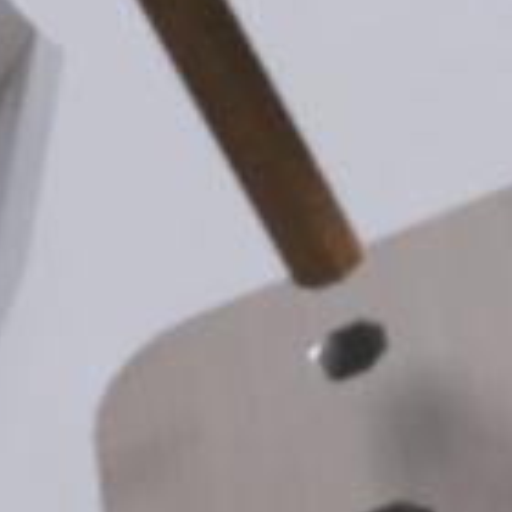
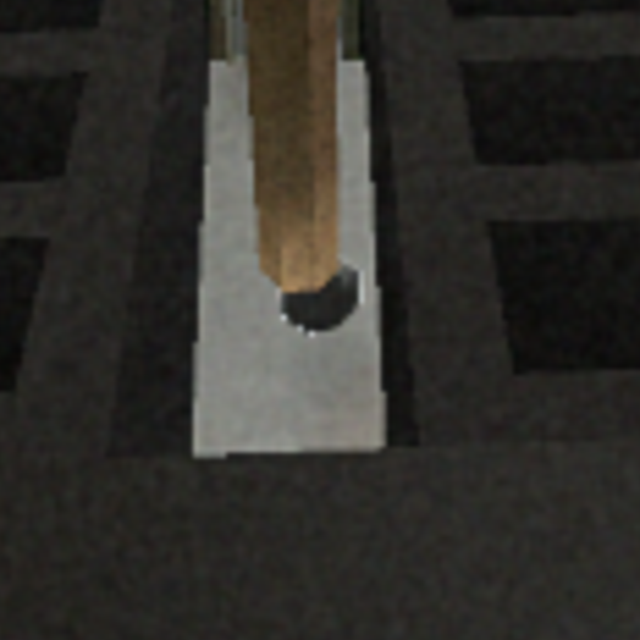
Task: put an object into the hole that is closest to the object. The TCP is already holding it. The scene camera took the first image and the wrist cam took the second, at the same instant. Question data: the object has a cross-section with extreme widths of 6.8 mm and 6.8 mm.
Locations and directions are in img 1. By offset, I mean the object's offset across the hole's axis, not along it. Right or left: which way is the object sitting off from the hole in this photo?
right
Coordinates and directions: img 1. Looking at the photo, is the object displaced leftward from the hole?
No
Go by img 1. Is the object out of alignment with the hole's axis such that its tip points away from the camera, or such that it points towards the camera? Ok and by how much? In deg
9° towards
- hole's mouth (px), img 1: (349, 350)
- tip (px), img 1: (330, 267)
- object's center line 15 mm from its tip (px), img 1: (259, 140)
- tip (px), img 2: (299, 254)
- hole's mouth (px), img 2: (319, 291)
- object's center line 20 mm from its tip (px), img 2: (293, 109)
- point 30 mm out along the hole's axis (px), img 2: (252, 85)
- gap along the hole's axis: 10.0 mm
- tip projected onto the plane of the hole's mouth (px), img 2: (320, 318)
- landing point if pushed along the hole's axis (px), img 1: (374, 340)
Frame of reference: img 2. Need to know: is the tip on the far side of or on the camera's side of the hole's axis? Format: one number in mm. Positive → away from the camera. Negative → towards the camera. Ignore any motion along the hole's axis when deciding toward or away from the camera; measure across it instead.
-2.5
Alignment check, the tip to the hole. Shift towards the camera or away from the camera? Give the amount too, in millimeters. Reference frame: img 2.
2.5 mm away
